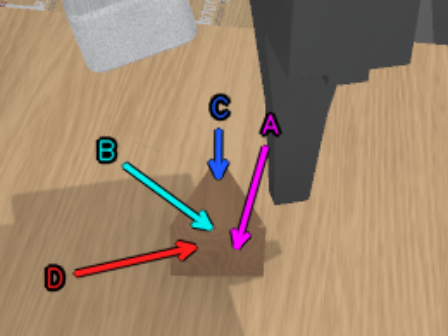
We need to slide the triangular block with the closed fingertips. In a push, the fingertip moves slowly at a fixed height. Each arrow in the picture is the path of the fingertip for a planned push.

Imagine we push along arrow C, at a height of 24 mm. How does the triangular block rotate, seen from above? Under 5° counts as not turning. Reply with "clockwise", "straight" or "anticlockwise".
straight
